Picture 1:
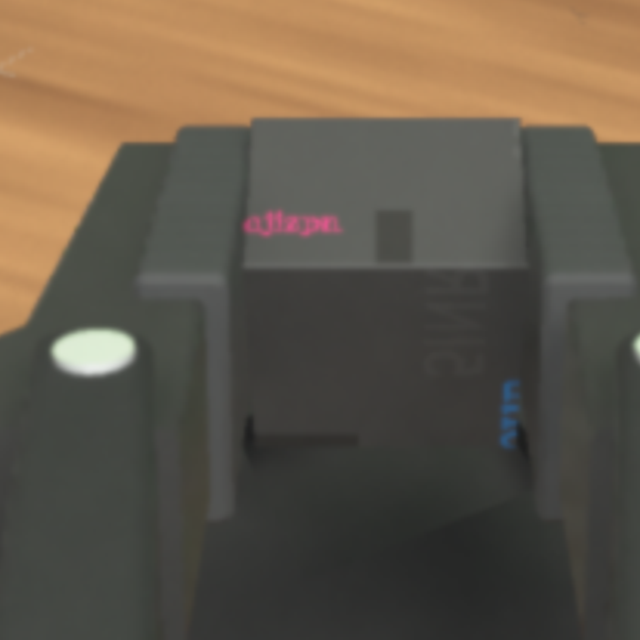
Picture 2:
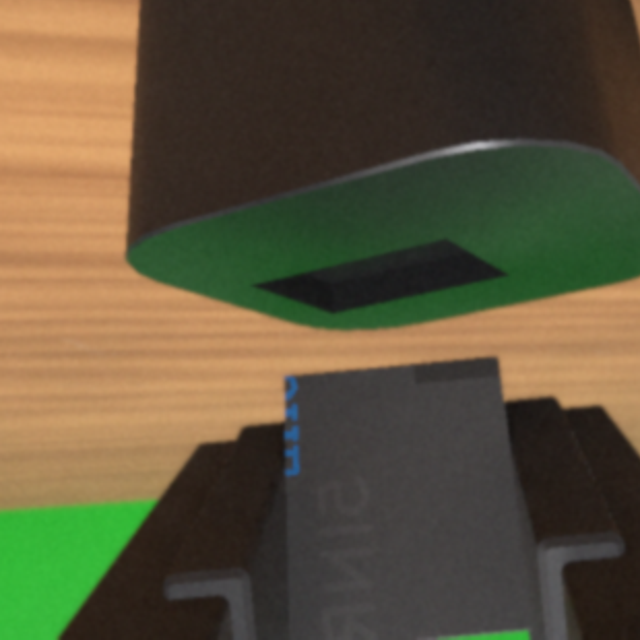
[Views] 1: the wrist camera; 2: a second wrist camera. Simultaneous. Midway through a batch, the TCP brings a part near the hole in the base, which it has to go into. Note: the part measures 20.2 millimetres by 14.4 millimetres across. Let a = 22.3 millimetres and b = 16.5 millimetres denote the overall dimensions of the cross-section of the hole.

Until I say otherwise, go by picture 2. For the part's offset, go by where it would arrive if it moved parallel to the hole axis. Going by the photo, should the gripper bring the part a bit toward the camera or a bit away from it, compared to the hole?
A bit toward the camera, 1 mm.

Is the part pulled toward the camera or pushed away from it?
pushed
